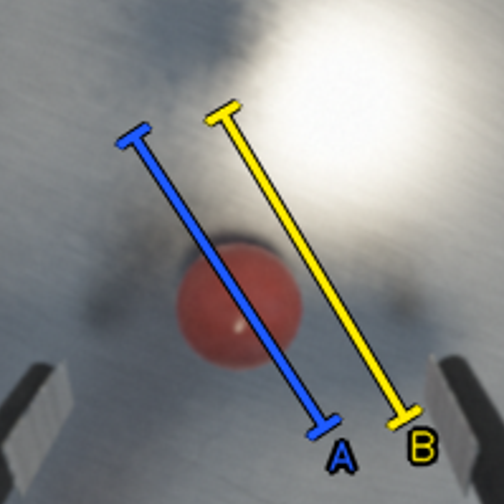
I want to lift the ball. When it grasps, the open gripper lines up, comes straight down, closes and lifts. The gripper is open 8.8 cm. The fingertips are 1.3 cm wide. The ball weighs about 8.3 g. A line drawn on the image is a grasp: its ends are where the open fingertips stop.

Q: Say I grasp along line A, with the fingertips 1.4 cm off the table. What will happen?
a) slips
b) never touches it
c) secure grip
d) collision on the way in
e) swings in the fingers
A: c
